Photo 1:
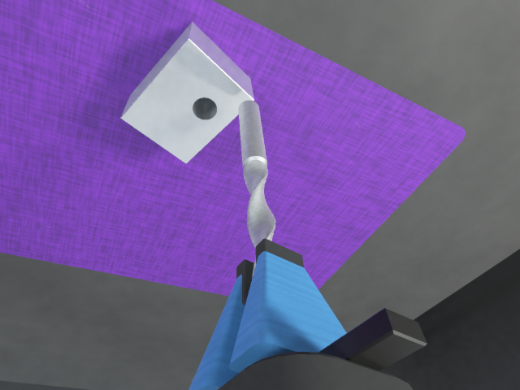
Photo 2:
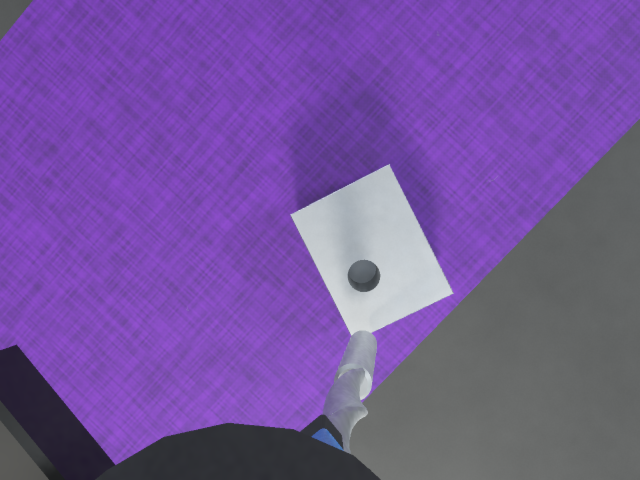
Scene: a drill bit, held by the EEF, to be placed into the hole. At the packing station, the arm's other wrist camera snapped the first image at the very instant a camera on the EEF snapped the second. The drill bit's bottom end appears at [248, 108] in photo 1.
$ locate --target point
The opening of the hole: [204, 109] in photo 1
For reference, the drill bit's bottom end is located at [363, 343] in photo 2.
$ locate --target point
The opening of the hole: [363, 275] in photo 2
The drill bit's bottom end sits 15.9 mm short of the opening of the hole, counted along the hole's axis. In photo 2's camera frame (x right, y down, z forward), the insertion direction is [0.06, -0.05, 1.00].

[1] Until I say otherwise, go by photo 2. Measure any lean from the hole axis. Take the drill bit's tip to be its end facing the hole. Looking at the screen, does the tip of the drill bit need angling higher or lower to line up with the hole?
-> Higher
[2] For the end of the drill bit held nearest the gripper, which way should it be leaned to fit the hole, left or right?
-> right
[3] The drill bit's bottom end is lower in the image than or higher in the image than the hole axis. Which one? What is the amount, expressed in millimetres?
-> Lower, 28.5 mm
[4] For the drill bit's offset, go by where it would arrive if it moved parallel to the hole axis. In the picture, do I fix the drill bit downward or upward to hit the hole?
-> Fix it upward in the picture.
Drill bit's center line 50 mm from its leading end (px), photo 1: [254, 163]
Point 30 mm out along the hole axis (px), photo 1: [203, 132]
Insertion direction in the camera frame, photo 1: [-0.09, -0.65, 0.75]
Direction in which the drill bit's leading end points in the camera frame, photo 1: [-0.09, -0.74, 0.67]
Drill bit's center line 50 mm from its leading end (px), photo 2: [353, 381]
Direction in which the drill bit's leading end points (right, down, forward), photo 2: [0.17, -0.01, 0.99]
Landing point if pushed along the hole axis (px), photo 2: [361, 334]
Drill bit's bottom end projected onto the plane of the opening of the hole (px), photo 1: [246, 96]
